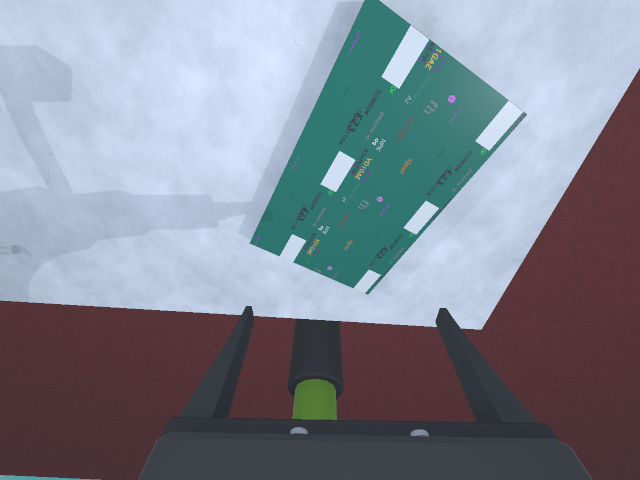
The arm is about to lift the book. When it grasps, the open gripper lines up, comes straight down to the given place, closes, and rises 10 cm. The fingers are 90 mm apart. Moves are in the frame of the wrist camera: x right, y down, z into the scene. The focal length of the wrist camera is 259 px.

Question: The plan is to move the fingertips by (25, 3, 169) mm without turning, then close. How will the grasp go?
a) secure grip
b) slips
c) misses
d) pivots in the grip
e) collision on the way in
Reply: b

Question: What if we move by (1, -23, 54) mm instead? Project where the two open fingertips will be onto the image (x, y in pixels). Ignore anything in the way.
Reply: (274, 258) and (404, 259)

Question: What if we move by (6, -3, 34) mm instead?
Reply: (276, 292) and (422, 294)

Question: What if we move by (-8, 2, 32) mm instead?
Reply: (253, 301) and (399, 303)

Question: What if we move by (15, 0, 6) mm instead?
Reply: (284, 308) and (460, 310)

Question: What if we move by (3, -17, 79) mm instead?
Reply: (282, 263) and (396, 263)

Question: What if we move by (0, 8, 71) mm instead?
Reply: (276, 297) and (395, 298)

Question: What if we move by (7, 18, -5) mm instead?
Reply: (264, 353) and (456, 356)

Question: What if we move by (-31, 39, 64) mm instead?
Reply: (233, 340) and (356, 342)
